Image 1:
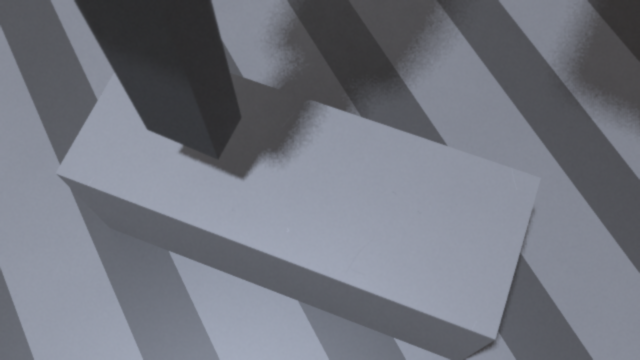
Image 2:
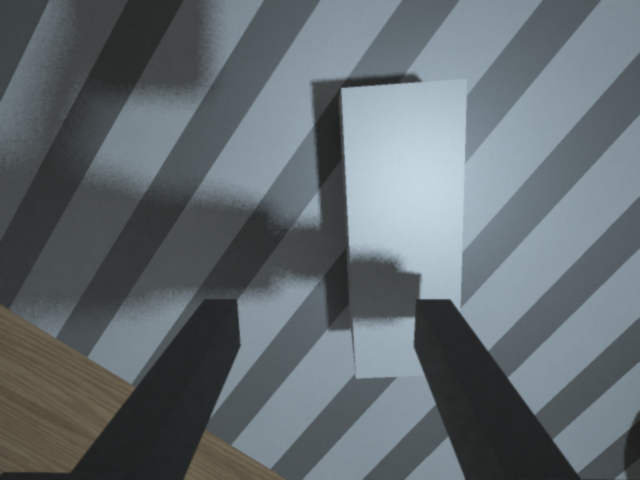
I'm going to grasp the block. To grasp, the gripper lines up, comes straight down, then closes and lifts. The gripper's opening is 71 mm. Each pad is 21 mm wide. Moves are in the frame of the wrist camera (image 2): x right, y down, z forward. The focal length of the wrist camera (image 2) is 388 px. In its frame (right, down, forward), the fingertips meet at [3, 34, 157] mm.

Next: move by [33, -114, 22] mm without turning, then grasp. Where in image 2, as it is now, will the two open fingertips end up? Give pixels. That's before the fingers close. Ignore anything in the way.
[321, 67] and [475, 64]

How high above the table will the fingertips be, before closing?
26 mm

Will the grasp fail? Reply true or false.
true

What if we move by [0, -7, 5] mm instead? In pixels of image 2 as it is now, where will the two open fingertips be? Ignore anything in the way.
[241, 304] and [411, 304]

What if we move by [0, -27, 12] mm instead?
[244, 254] and [407, 253]
